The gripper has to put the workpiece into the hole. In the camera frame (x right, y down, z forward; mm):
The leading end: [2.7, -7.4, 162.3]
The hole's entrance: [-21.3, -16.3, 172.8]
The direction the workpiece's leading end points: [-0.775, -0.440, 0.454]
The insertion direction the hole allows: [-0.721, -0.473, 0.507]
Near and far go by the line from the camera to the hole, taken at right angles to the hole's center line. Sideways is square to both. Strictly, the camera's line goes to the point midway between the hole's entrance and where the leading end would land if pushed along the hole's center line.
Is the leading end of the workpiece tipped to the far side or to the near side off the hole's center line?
near side

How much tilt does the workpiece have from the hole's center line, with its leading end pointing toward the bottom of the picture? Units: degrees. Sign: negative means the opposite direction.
3

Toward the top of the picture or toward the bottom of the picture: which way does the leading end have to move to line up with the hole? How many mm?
down, 6 mm

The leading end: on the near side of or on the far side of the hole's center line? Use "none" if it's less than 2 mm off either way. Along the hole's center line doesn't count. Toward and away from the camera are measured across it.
far side
